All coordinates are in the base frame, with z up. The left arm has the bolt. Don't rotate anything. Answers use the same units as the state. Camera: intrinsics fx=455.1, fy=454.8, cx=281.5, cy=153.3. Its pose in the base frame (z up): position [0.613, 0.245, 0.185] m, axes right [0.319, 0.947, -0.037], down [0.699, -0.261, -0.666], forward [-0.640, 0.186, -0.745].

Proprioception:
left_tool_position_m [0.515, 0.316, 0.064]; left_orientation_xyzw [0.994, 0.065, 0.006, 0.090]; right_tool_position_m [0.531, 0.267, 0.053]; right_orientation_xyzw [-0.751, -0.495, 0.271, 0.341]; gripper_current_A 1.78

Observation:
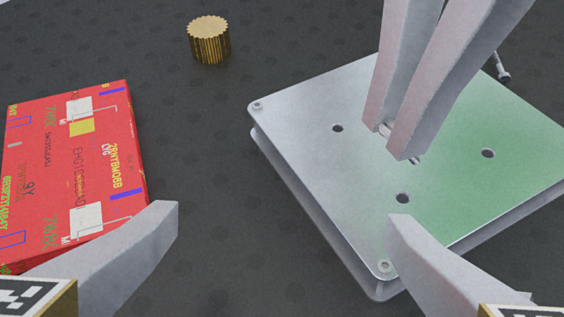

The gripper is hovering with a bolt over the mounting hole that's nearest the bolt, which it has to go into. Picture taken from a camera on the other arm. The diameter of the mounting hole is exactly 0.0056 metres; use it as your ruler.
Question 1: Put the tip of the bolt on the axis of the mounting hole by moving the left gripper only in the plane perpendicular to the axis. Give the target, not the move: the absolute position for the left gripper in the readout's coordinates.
[0.515, 0.314, 0.064]
